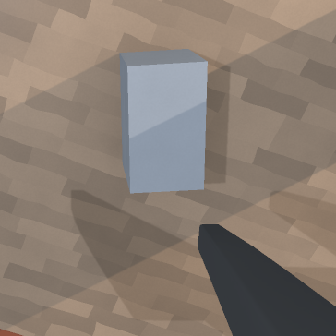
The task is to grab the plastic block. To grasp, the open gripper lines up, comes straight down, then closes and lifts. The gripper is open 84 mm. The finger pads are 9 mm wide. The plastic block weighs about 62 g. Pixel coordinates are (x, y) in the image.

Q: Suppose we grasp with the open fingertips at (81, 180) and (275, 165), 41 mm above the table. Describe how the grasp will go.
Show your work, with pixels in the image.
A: Way in: clear.
Between the pads: nothing. They close 4 mm short of it.
Answer: The fingers miss it, and close on air.
